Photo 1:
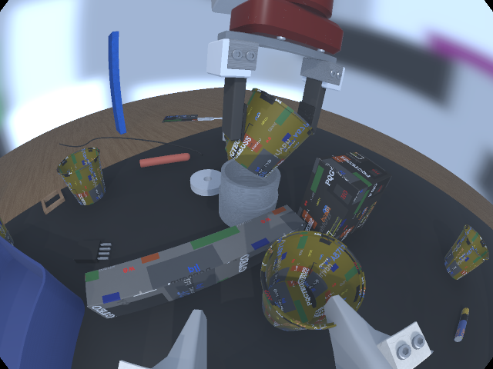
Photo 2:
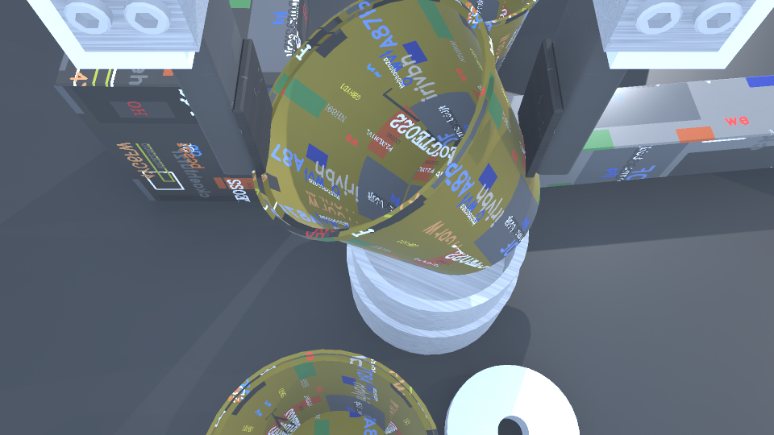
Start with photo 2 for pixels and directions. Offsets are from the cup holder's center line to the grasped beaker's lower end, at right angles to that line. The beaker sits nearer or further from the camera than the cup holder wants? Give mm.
Further, 3 mm.
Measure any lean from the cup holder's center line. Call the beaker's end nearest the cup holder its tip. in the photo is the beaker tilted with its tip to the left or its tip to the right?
right
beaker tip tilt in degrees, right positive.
31.9
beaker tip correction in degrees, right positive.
-31.9
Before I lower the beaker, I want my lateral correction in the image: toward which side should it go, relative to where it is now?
The left.
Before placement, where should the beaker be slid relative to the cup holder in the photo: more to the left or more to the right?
It should be slid more to the left.
